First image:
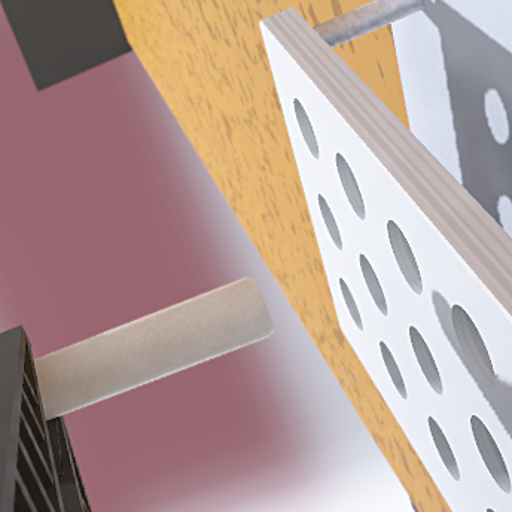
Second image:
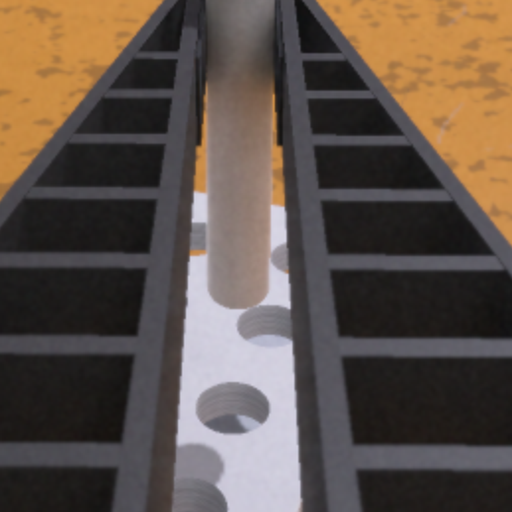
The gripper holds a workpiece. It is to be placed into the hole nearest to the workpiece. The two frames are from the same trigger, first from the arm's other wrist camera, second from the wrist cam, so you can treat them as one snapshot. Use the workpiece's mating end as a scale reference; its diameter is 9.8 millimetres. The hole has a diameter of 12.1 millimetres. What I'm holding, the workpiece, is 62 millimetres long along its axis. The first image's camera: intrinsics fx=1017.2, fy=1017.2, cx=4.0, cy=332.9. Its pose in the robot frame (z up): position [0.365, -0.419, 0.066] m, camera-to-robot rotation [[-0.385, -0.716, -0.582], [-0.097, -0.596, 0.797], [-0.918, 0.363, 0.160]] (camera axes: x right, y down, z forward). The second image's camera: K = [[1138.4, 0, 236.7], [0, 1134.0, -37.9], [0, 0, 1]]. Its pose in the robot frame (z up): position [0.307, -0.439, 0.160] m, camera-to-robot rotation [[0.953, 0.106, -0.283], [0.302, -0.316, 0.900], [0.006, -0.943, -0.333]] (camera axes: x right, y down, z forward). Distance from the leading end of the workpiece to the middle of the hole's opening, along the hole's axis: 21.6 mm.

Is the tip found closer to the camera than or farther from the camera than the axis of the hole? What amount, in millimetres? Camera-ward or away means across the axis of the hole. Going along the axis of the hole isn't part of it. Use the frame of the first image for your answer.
Farther, 0.2 mm
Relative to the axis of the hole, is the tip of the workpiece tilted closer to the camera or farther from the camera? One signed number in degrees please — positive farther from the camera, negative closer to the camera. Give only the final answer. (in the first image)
0.0
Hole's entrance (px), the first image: (404, 257)
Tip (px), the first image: (262, 304)
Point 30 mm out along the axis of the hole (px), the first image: (213, 330)
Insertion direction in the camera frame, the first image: [0.92, -0.36, -0.16]
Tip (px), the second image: (238, 292)
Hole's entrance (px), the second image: (232, 407)
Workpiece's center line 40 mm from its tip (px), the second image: (240, 56)
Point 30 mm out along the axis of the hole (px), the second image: (233, 248)
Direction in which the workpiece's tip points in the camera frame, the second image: [-0.01, 0.94, 0.33]
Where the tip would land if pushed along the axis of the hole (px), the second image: (237, 405)
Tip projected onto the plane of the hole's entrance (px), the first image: (401, 251)
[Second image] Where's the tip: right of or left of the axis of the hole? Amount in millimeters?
Right, 0.8 mm
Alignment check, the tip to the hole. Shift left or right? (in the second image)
Left
